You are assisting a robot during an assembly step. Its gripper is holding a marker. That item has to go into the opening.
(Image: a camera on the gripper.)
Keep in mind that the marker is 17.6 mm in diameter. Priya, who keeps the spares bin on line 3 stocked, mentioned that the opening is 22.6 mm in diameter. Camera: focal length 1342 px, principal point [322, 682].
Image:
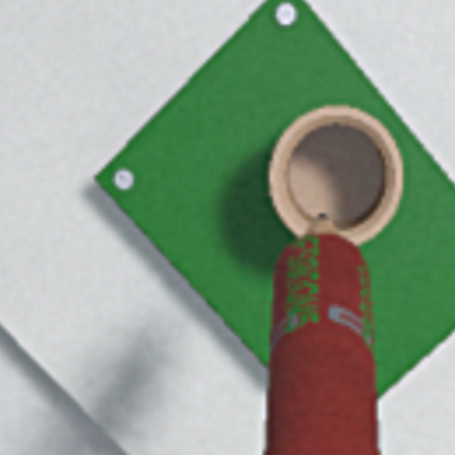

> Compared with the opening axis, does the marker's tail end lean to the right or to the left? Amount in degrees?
0°

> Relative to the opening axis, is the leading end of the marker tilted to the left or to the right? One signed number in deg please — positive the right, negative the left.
0

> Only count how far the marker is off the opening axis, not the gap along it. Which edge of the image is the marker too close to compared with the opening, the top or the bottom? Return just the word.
bottom

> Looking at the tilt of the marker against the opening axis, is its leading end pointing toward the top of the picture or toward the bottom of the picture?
Up

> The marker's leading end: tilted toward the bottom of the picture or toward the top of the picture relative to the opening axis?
Up

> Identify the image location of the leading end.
[321, 217]

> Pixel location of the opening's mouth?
[336, 178]

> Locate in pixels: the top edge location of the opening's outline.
[336, 123]

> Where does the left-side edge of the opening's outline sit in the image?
[285, 178]

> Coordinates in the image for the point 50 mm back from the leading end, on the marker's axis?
[321, 340]

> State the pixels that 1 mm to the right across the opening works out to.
4.5

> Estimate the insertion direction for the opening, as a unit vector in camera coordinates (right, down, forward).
[0.00, -0.39, 0.92]

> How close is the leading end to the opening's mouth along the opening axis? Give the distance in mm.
Hard to tell from nearly end-on: about 28 to 60 mm. A side view would help.

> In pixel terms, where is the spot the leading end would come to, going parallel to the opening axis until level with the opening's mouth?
[322, 205]

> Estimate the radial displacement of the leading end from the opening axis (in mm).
6 mm
